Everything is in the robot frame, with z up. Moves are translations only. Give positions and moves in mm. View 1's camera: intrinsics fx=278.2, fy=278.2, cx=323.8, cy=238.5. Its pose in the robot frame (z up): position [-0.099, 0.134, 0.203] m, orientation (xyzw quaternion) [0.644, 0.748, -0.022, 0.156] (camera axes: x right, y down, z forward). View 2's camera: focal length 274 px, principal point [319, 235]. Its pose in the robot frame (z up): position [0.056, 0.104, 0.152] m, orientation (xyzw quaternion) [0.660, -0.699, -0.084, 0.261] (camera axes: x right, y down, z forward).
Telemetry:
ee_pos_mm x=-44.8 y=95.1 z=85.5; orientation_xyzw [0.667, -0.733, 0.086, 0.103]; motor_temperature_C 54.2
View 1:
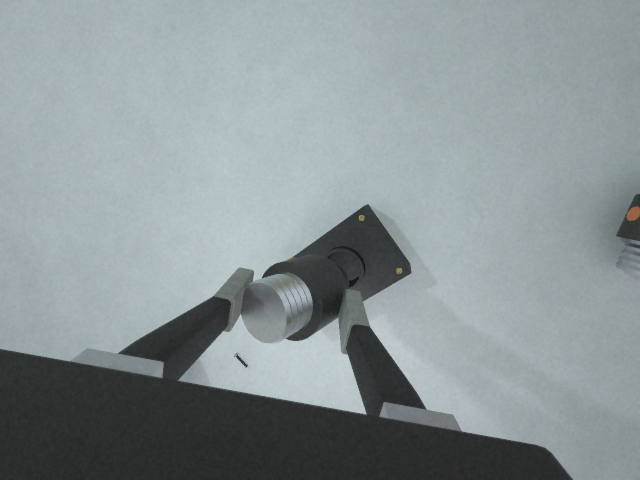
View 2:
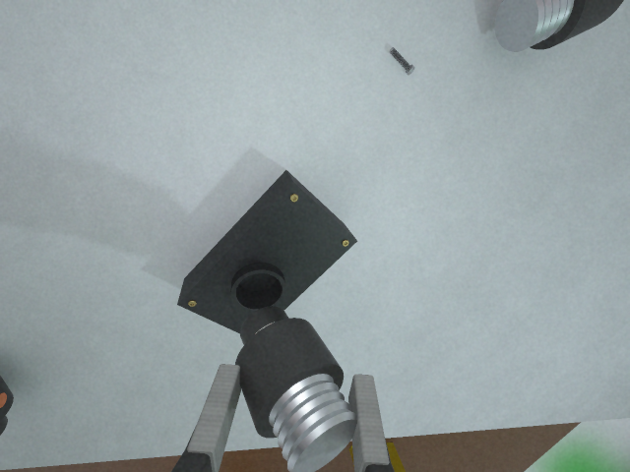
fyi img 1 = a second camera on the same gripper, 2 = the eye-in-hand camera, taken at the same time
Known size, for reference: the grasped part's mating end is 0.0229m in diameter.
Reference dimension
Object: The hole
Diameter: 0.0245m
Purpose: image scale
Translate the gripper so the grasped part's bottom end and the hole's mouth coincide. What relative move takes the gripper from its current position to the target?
x=0.0 y=0.3 z=-23.7
